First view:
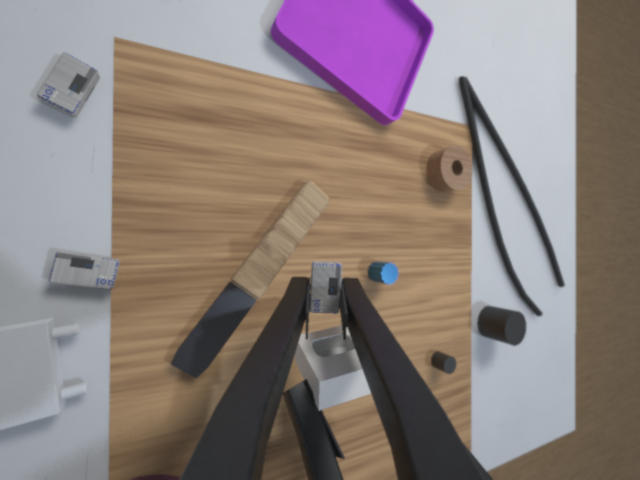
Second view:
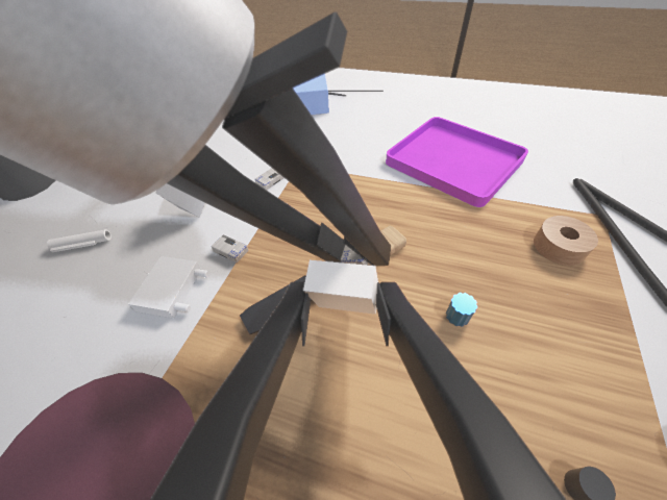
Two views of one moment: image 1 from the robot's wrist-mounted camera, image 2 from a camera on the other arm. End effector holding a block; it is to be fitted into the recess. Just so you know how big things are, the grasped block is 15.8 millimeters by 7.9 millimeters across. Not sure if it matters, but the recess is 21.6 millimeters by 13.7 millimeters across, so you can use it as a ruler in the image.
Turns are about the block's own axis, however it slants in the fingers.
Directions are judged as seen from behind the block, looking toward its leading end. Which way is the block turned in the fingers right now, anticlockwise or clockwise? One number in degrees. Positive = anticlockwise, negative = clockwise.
+0.1
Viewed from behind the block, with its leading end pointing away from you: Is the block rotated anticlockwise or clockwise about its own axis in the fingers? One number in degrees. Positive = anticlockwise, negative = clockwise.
+0.1
